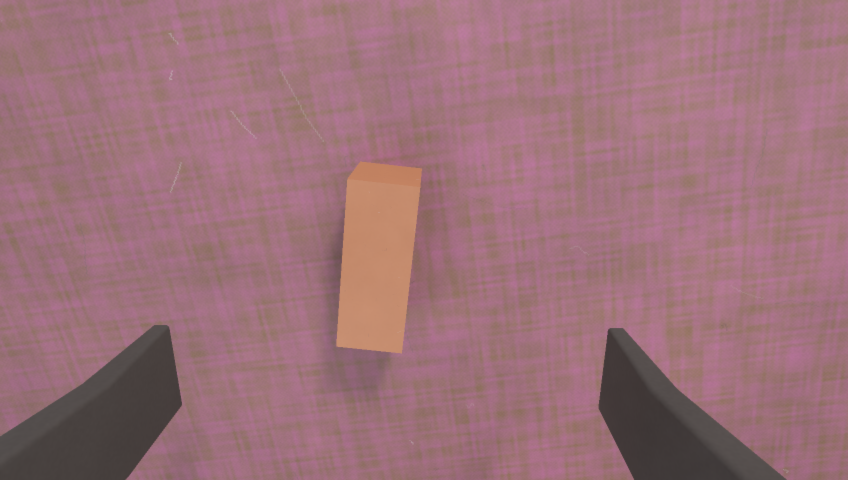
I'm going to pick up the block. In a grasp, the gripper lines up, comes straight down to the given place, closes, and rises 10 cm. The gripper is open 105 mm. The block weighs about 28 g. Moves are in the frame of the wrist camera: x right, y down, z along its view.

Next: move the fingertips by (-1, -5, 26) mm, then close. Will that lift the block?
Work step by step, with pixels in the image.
Open fingertips: (214, 327) and (569, 329)
Their height above the table: 34 mm
Way in: clear.
Between the pads: nothing. They close 6 mm short of it.
Answer: No.

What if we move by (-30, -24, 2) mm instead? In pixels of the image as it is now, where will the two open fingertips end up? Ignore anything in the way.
(59, 269) and (477, 271)

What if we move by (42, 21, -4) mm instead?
(342, 458) and (785, 462)

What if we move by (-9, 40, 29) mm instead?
(192, 475) and (540, 478)

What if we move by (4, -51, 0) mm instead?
(191, 160) and (618, 161)

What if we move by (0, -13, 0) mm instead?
(175, 314) and (602, 317)
